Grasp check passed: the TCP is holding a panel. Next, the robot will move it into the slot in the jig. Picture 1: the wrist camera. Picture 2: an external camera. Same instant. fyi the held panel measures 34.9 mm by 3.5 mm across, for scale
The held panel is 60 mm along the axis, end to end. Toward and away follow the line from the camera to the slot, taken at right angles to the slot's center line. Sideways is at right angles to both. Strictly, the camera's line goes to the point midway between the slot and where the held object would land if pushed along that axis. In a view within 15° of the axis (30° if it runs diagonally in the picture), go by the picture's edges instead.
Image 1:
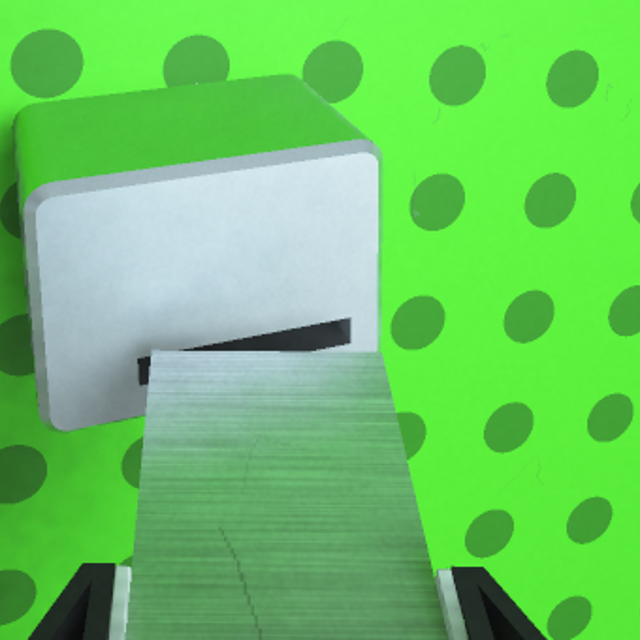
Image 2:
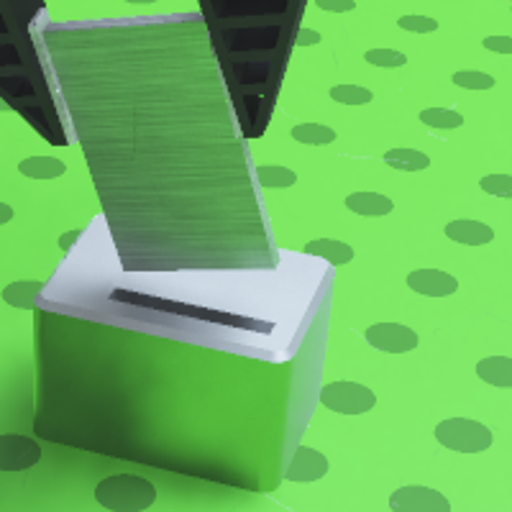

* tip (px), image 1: (266, 359)
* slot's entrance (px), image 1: (248, 350)
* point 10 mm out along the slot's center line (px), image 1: (267, 390)
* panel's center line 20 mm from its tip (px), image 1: (274, 476)
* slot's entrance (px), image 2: (191, 310)
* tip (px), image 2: (200, 266)
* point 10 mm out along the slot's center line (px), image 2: (193, 271)
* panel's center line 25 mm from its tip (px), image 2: (171, 169)
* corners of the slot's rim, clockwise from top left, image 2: (115, 287), (276, 323), (269, 335), (107, 298)
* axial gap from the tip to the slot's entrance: 8.8 mm
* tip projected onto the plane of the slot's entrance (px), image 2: (198, 300)
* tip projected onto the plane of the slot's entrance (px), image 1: (249, 326)
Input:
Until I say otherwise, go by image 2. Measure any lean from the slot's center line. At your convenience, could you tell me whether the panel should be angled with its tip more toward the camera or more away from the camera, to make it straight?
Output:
Toward
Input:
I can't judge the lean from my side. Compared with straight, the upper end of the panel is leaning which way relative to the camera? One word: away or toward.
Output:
toward
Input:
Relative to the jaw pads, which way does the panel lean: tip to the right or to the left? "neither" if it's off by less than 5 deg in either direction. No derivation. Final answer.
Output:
neither
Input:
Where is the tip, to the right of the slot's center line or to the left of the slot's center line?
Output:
right
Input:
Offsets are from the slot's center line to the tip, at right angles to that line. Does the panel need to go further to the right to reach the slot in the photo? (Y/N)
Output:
N
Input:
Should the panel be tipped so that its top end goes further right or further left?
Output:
right
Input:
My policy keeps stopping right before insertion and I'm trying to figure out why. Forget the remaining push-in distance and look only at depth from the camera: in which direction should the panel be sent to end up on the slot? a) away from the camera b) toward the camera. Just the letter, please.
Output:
b
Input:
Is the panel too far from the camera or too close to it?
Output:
Too far from the camera, by 4.2 mm.
